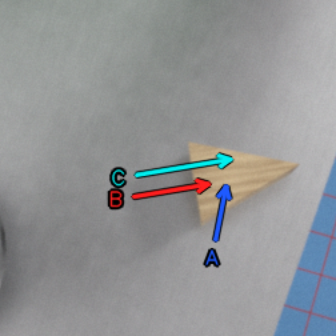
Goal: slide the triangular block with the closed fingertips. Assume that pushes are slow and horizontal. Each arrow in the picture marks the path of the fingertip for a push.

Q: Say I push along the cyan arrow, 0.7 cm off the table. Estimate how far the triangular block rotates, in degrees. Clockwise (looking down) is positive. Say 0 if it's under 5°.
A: 52
